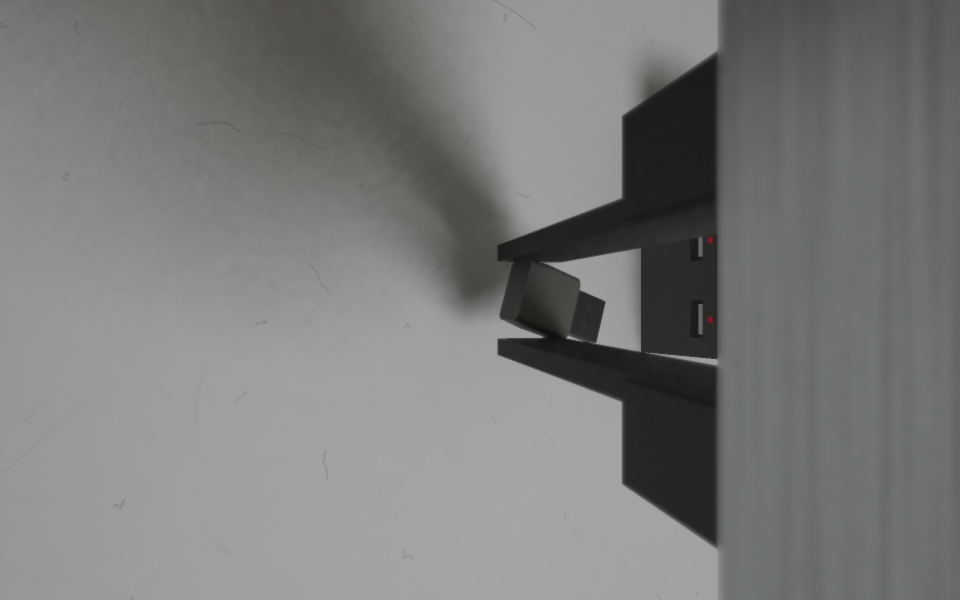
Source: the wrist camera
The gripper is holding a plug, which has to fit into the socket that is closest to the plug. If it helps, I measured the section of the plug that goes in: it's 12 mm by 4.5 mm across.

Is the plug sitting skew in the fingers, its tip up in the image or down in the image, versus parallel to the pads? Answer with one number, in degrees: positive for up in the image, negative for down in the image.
-18
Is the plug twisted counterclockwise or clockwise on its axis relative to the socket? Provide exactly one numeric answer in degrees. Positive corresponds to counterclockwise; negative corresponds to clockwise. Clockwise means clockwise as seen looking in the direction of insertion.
0
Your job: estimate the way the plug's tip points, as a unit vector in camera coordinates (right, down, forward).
[0.80, 0.30, 0.53]
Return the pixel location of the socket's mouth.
[696, 319]
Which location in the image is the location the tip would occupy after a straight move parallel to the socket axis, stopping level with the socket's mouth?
[696, 319]
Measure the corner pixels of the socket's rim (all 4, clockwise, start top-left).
[689, 299], [703, 299], [703, 339], [689, 338]
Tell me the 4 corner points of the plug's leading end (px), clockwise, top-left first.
[594, 301], [606, 301], [597, 343], [585, 342]
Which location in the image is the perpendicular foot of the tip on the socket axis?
[596, 322]
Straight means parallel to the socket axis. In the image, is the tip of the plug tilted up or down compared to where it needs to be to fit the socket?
down
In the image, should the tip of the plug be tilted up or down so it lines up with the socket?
up
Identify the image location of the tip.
[595, 321]
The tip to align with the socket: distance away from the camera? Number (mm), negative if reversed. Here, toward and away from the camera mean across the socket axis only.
-0.1
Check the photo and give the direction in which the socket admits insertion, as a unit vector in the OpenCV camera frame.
[0.83, 0.00, 0.55]
